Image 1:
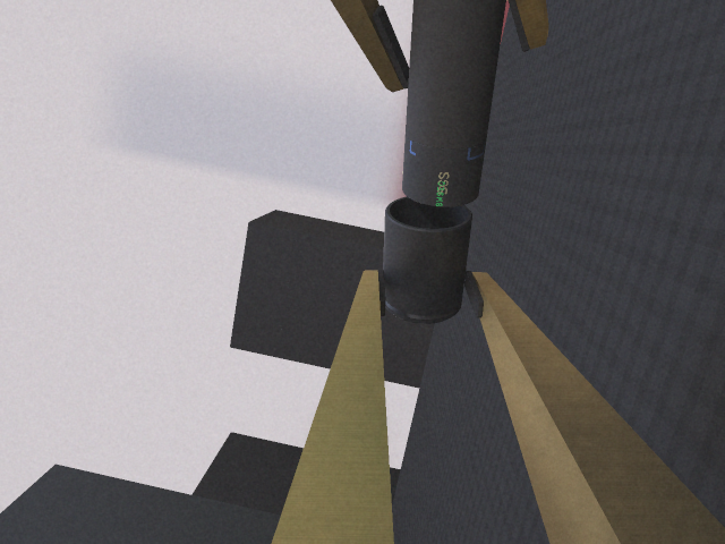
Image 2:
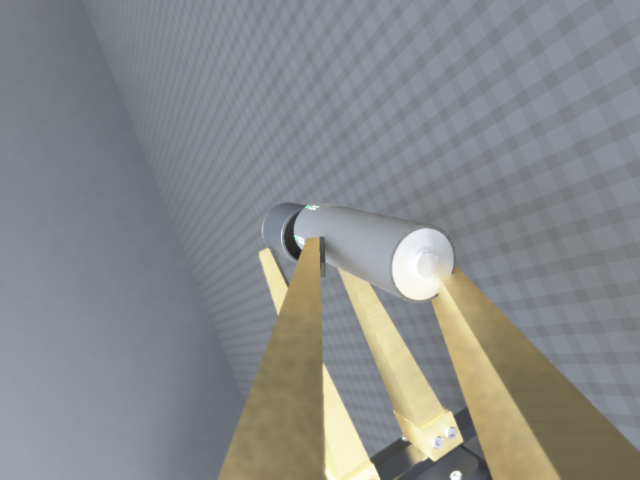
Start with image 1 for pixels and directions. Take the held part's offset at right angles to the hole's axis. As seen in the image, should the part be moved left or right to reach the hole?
Left
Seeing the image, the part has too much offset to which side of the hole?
The right
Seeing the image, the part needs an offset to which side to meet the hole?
The left
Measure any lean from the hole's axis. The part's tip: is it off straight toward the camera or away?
Away, by 2.1°.
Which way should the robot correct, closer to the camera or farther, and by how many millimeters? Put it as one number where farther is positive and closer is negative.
-3 mm
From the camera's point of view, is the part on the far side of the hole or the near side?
The far side
